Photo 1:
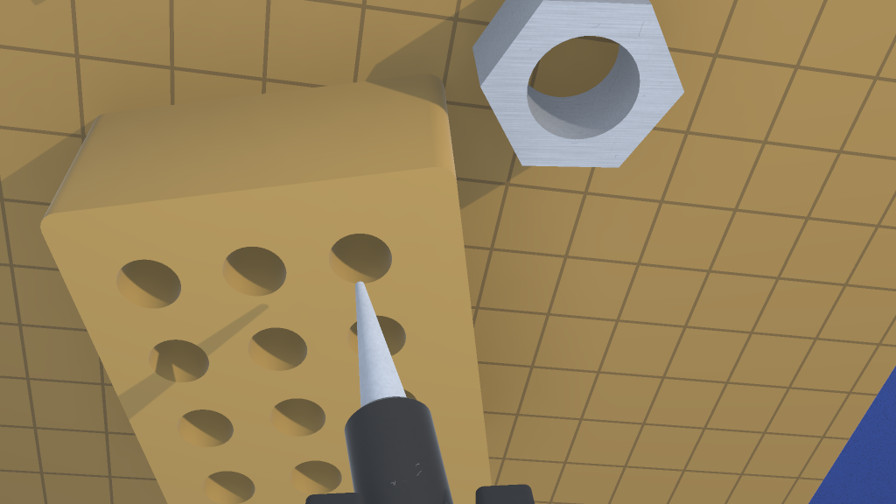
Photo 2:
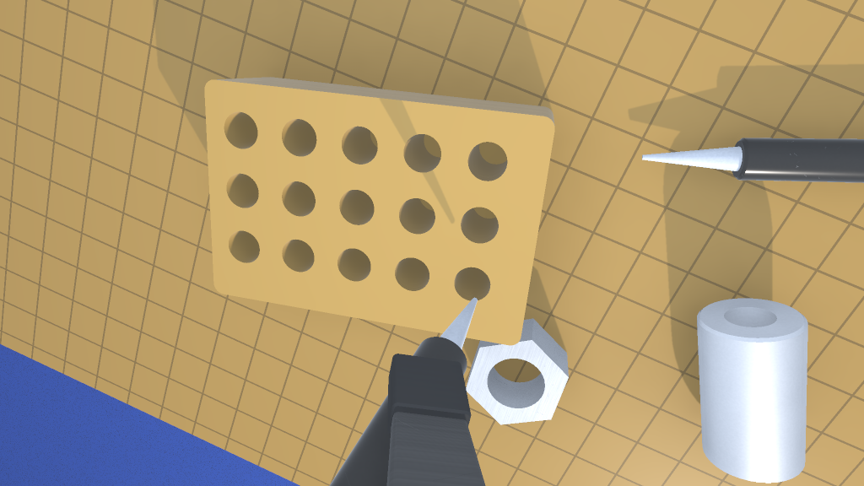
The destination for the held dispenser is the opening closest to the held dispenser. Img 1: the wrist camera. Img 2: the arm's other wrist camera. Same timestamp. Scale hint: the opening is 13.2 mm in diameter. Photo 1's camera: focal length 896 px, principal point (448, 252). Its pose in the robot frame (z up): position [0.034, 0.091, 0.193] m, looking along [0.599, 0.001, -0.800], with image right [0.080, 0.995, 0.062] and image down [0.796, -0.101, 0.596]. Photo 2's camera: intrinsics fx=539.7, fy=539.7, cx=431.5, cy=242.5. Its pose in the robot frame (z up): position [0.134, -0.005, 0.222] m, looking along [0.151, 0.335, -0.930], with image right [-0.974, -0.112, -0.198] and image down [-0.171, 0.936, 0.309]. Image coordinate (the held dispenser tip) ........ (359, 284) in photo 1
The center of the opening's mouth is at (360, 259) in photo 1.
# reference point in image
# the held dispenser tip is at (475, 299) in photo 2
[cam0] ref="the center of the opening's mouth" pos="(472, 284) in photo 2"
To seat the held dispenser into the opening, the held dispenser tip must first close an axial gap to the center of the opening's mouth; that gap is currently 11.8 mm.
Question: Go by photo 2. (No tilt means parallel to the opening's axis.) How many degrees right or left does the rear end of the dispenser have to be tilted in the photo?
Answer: 7° right.

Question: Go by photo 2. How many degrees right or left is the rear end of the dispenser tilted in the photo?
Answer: 7° left.

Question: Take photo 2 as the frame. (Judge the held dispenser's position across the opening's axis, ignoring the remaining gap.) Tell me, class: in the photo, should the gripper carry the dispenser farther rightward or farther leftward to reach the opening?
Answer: It should carry it farther leftward.

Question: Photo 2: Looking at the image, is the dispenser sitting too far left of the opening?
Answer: No

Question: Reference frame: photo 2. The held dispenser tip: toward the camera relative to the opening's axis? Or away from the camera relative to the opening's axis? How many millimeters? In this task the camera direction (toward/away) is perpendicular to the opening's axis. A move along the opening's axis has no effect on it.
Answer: 0.0 mm

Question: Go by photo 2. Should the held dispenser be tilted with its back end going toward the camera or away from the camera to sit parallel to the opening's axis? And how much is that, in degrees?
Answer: Toward, 9°

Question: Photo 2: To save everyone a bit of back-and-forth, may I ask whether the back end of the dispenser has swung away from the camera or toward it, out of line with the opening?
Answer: Away
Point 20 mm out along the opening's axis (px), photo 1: (358, 321)
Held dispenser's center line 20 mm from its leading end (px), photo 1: (375, 362)
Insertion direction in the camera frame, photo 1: [-0.06, -0.60, 0.80]
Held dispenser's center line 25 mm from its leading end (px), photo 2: (451, 341)
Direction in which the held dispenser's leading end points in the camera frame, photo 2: [0.35, -0.41, 0.84]
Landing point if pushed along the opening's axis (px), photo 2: (479, 286)
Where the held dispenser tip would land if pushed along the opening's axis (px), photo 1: (360, 249)
